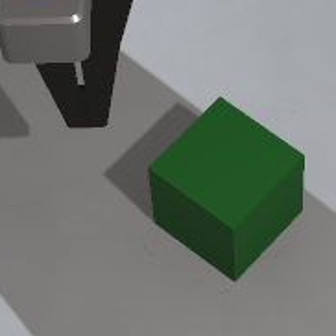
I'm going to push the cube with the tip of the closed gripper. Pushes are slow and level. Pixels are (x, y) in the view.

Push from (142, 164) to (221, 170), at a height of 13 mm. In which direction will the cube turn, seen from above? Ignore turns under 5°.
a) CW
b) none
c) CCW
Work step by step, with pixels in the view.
In the view, it goes mostly right.
The center of mass is at (227, 190). Projected to the push's height, it's at (228, 203).
The push's line passes above the center of mass.
Pushing right, above the center of mass, turns it clockwise.
Answer: a
